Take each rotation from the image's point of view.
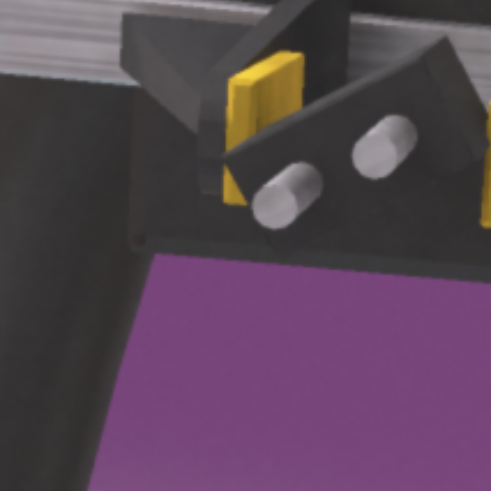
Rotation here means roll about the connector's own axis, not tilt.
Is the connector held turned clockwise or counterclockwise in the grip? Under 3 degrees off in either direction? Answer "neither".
counterclockwise
